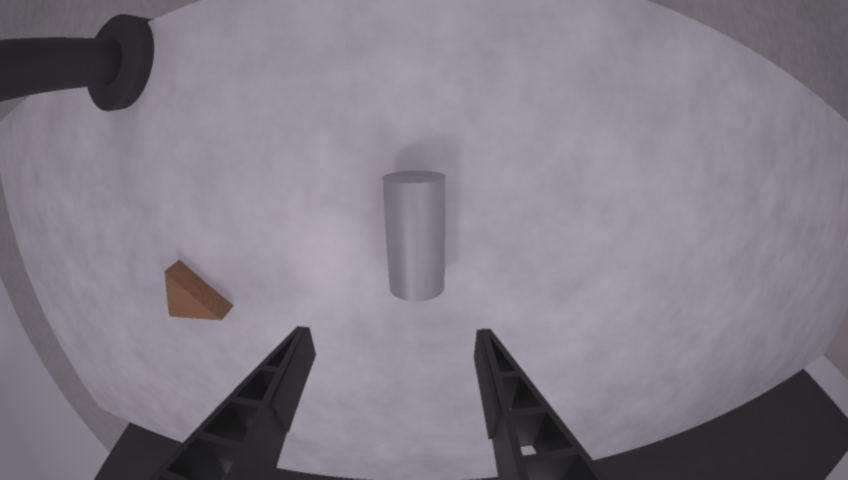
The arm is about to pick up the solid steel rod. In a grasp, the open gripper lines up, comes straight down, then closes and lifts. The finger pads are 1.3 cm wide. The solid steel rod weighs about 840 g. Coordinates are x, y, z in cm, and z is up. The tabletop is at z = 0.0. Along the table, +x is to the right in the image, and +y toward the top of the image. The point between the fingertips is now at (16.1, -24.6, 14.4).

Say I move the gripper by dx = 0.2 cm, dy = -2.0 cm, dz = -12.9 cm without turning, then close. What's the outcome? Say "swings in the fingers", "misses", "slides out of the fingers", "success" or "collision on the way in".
success

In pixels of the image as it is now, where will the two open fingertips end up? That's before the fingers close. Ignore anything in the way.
(370, 246) and (449, 246)
